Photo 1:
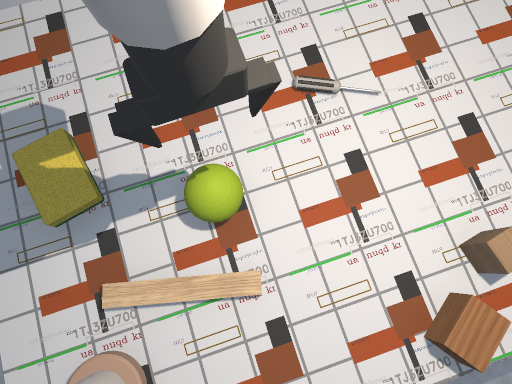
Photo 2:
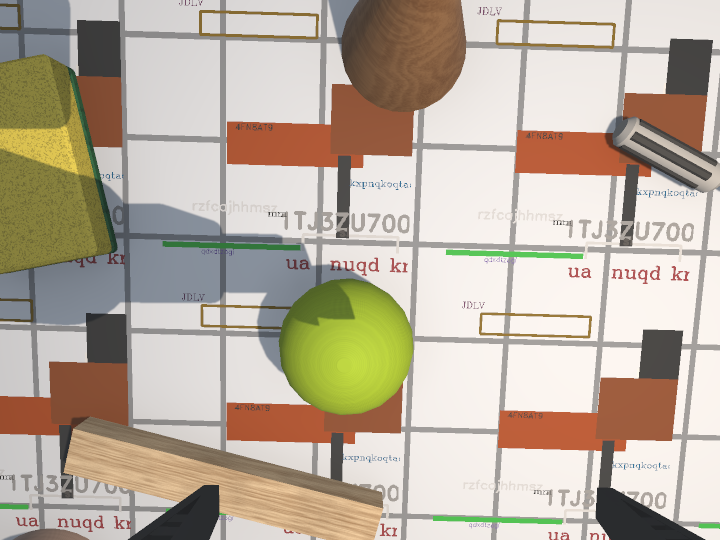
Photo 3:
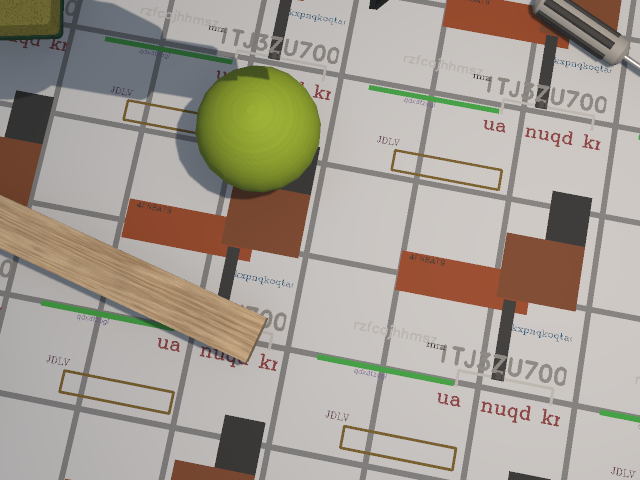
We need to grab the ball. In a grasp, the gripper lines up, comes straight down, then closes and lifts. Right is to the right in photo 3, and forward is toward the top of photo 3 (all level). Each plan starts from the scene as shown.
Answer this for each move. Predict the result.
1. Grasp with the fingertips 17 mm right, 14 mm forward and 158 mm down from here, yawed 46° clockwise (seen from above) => The fingers miss it, and close on air.
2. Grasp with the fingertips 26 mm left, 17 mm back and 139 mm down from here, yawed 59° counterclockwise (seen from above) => A finger hits the ball on the way in.
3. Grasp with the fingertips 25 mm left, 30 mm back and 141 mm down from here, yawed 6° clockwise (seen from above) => It slips out as the fingers close.
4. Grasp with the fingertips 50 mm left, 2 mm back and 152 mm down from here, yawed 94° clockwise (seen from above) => It slips out as the fingers close.
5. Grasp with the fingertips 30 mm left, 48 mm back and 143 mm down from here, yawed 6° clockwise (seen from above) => The fingers miss it, and close on air.
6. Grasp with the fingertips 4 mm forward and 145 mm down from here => A finger hits the ball on the way in.
